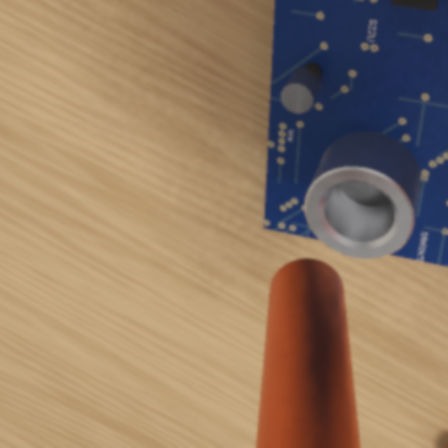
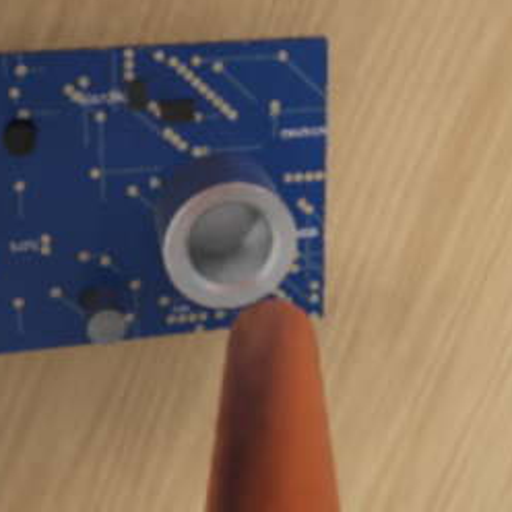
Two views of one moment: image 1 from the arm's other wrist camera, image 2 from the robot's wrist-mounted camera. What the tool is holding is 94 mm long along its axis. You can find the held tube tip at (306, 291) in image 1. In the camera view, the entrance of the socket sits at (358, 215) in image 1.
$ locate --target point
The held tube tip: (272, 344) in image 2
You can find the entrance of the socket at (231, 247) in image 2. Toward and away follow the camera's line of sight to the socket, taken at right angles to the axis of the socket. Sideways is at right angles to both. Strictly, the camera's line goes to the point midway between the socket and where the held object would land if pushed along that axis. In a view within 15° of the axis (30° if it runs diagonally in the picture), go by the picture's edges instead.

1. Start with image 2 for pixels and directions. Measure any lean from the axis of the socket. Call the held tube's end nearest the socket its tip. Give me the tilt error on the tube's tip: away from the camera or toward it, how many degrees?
Away from the camera, 16.5°
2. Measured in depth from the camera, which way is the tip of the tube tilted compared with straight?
Away from the camera
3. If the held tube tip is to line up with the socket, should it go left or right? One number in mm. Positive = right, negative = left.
0.0
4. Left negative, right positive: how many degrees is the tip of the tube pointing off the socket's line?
7.1°
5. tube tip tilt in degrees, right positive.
7.1
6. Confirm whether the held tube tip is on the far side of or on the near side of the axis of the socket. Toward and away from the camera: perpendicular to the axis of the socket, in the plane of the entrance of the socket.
Far side
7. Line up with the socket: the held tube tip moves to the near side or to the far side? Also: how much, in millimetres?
Near side, 5.2 mm
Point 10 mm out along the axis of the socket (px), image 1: (348, 247)
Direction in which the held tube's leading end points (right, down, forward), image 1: [0.00, -0.27, 0.96]
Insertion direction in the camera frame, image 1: [0.24, -0.44, 0.87]
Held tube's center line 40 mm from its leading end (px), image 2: (272, 469)
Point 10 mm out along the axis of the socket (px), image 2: (243, 276)
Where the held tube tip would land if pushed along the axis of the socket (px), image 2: (243, 274)
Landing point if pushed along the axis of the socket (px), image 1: (332, 218)
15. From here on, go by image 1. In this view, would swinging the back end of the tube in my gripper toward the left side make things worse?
No
